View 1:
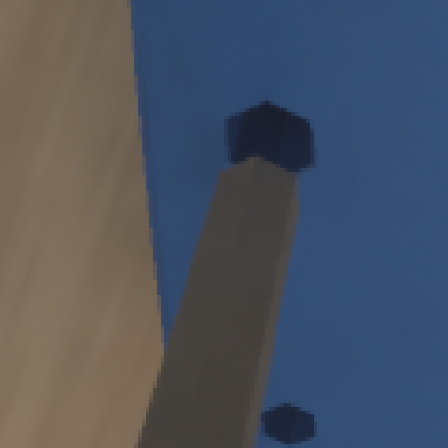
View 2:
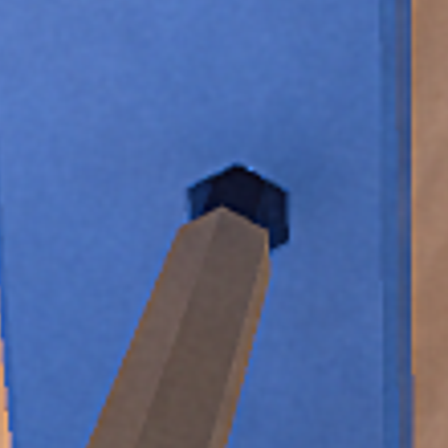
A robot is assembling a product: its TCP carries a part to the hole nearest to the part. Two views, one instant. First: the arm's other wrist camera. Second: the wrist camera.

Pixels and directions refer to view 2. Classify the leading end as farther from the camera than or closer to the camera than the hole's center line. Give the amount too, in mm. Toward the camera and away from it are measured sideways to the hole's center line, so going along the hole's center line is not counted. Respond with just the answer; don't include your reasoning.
0 mm

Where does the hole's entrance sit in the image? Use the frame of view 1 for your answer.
(269, 143)

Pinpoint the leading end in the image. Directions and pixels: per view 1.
(258, 192)

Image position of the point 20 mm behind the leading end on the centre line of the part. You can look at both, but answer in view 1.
(224, 335)

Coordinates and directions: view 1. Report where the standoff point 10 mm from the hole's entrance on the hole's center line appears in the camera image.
(254, 202)

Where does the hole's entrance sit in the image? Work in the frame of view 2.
(238, 216)

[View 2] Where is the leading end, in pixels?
(224, 253)

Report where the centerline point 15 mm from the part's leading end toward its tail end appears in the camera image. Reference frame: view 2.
(193, 344)

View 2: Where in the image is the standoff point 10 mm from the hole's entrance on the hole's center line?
(221, 268)

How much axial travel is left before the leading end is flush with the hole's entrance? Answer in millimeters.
8 mm

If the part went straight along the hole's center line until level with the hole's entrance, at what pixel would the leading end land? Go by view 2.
(238, 212)

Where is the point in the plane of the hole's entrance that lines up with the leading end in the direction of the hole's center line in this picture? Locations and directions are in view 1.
(270, 147)
